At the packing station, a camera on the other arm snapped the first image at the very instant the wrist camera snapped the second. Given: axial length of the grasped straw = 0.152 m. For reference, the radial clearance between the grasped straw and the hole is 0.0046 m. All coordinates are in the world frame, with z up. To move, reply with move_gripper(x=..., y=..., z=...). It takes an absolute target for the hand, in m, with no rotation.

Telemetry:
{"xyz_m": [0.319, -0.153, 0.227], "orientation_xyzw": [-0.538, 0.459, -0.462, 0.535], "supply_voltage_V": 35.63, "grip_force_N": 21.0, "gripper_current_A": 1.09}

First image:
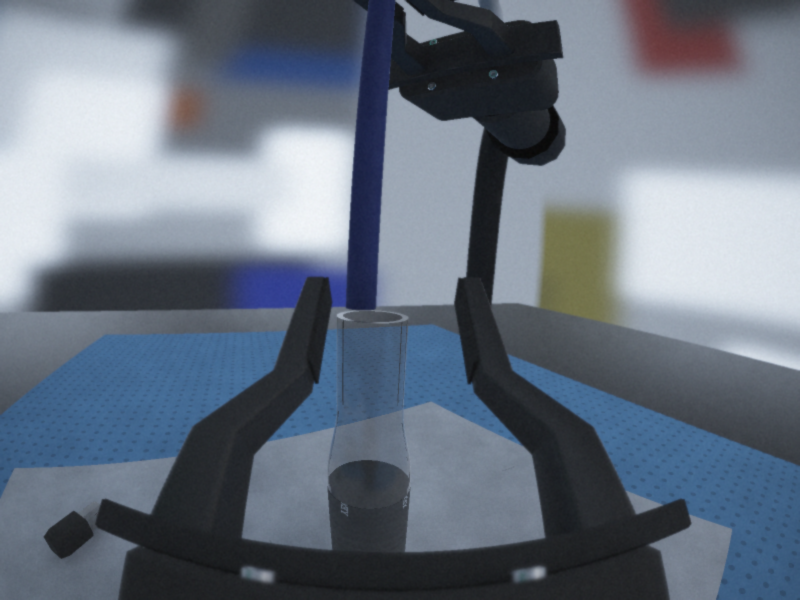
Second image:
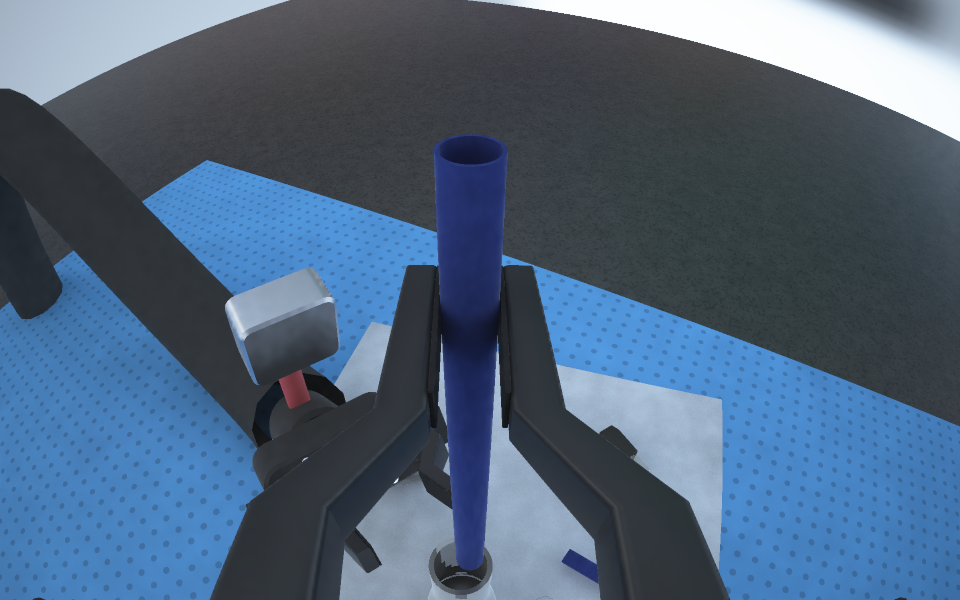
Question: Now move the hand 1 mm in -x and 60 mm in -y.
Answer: move_gripper(x=0.318, y=-0.213, z=0.227)
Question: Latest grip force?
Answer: 21.0 N
